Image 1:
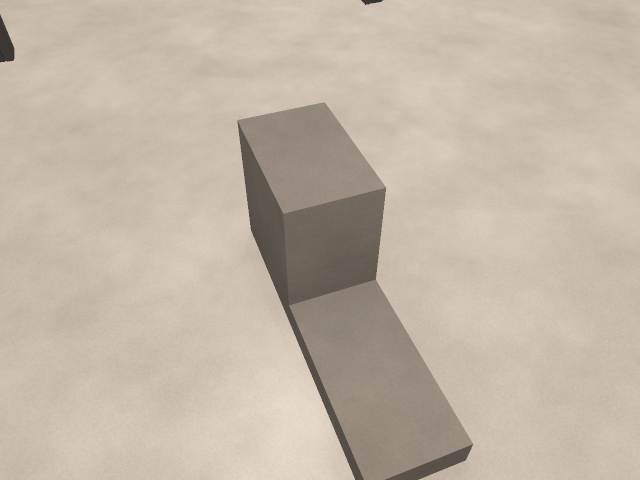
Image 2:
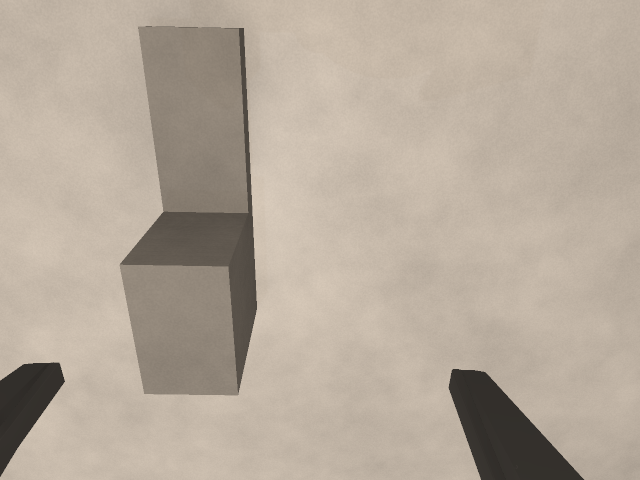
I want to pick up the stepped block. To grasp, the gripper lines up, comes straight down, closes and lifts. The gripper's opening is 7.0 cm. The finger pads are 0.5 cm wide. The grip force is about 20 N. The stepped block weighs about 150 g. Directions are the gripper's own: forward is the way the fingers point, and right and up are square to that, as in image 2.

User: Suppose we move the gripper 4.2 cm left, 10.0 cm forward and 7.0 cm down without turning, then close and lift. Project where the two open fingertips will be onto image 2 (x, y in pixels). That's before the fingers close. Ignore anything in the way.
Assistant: (116, 337) and (274, 340)

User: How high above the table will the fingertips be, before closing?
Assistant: 3.6 cm

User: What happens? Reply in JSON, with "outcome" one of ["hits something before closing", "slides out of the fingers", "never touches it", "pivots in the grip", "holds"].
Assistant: {"outcome": "holds"}

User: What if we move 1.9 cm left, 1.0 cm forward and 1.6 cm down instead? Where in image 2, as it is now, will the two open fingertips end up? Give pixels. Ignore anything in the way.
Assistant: (13, 396) and (339, 401)

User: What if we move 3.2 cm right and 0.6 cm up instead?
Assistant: (241, 347) and (636, 353)

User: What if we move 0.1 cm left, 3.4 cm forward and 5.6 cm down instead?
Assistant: (157, 438) and (390, 441)

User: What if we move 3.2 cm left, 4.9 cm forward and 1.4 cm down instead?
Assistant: (47, 290) and (289, 294)

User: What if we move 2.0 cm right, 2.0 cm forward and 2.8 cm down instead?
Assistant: (209, 402) and (491, 407)

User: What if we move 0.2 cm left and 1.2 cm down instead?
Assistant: (68, 418) and (432, 424)

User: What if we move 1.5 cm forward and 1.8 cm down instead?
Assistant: (114, 385) and (421, 390)
